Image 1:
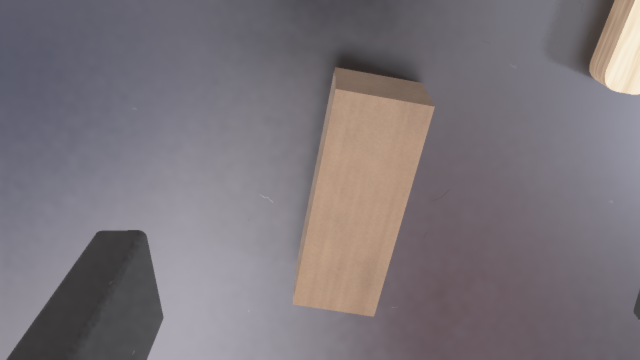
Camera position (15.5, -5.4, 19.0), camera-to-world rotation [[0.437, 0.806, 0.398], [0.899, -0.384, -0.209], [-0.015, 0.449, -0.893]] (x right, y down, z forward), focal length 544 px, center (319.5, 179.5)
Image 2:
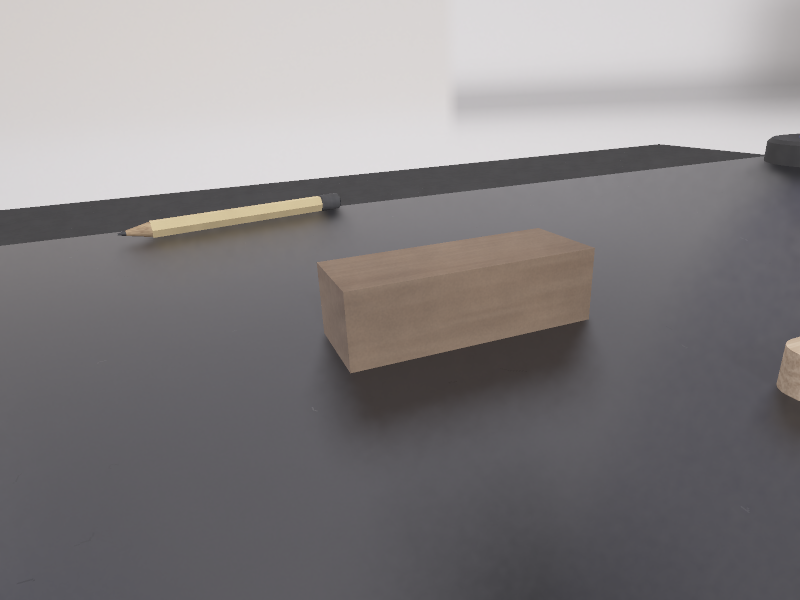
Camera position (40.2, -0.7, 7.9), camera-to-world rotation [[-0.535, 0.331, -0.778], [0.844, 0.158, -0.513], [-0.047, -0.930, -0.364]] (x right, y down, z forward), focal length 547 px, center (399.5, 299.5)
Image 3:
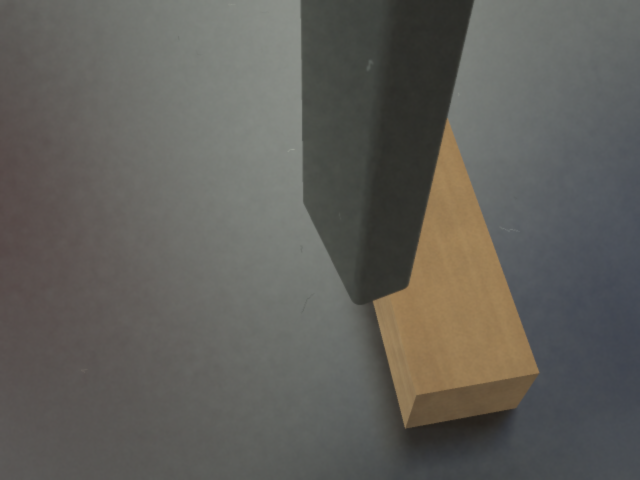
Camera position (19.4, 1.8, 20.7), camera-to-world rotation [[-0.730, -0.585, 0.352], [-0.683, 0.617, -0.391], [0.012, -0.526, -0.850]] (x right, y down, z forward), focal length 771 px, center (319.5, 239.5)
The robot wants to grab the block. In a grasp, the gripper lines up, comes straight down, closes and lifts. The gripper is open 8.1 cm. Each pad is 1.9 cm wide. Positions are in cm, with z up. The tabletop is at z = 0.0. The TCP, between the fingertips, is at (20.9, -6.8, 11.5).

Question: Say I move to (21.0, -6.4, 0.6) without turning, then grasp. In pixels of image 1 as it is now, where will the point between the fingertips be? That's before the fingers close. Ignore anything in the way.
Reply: (372, 80)

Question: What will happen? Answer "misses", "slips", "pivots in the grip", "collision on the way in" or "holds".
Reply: holds
